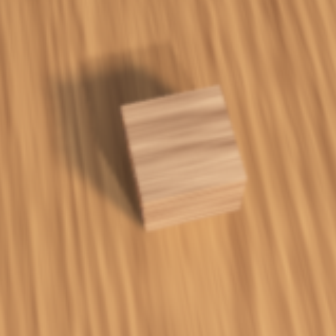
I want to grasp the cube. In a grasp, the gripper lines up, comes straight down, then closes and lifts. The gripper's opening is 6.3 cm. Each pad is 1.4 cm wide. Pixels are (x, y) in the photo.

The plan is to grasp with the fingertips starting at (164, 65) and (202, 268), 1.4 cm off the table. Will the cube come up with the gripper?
Yes.
